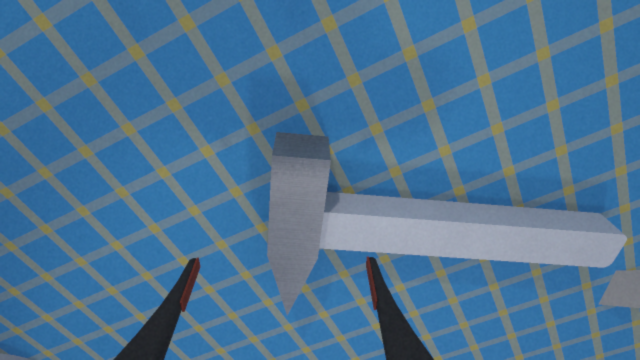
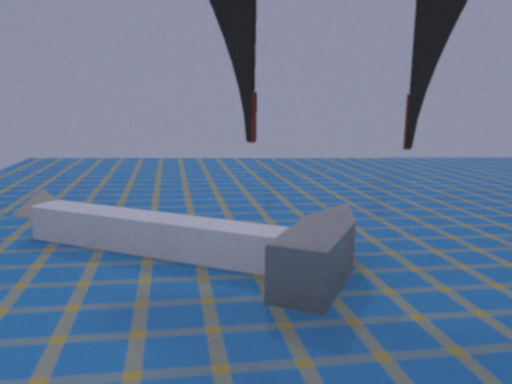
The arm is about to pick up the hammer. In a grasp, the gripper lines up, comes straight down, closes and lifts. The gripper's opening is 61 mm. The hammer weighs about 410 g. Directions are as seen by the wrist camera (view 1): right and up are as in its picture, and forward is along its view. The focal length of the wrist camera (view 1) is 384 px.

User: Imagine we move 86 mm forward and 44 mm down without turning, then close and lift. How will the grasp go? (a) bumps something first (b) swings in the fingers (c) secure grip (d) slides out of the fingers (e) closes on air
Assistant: e

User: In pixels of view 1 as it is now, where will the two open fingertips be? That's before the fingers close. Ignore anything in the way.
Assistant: (245, 305) and (348, 305)

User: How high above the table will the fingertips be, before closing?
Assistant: 11 mm

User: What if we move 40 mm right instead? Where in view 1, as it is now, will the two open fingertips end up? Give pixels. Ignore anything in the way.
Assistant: (309, 261) and (474, 260)

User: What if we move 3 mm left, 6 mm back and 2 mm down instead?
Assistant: (185, 270) and (359, 269)

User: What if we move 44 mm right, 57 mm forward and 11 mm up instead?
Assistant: (320, 217) and (438, 216)

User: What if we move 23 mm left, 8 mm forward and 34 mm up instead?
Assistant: (148, 168) and (305, 168)

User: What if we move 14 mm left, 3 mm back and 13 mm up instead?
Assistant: (157, 227) and (328, 226)
